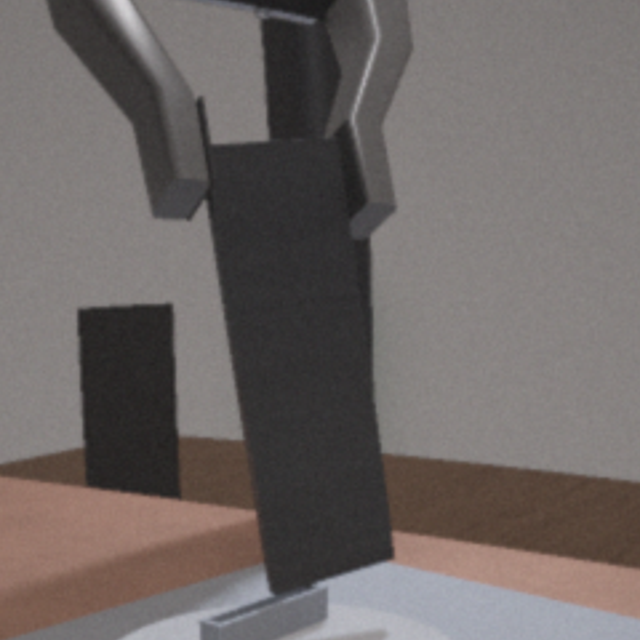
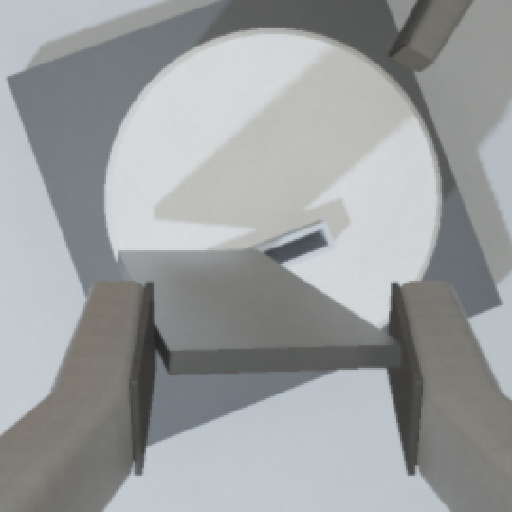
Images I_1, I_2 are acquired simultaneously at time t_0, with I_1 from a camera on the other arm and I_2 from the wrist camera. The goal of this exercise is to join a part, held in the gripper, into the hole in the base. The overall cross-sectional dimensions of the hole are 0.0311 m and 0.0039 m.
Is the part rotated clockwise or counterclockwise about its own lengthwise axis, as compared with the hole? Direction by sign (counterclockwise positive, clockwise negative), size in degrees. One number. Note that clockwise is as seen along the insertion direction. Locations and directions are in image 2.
-21
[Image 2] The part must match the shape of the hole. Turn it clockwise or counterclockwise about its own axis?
Counterclockwise
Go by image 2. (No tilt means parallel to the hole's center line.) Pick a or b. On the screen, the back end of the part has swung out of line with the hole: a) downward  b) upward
a
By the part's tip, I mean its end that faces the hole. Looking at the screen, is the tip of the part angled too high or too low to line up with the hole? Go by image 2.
Too high
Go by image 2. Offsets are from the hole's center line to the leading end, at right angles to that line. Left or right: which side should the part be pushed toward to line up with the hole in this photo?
right
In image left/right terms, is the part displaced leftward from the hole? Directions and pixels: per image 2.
Yes
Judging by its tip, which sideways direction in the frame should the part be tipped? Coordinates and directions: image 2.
Right
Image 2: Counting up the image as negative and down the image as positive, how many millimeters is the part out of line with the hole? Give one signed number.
-1.5 mm
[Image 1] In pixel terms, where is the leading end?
(334, 575)
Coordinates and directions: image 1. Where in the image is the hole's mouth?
(266, 602)
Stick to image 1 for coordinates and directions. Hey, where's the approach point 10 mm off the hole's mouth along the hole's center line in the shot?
(265, 556)
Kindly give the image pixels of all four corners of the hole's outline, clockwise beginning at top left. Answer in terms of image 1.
(206, 619), (307, 583), (320, 586), (220, 623)
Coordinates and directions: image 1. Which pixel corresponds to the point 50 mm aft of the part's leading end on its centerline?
(299, 344)
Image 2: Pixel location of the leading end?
(188, 257)
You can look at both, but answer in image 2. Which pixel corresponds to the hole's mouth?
(260, 262)
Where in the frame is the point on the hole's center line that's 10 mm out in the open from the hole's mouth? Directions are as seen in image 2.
(264, 266)
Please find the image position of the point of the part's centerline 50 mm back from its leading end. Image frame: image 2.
(229, 299)
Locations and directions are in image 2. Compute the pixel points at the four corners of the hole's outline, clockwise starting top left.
(189, 279), (322, 228), (329, 245), (196, 296)
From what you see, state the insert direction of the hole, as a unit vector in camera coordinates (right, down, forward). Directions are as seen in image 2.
[-0.08, 0.08, 0.99]
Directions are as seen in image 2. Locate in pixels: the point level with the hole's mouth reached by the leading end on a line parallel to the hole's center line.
(188, 255)
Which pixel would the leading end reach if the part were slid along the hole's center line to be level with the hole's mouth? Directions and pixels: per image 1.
(334, 592)
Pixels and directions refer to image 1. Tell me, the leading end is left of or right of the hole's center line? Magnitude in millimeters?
Right, 14.5 mm
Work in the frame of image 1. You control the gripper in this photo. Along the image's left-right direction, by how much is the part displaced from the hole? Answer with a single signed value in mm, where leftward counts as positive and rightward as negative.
-14.5 mm
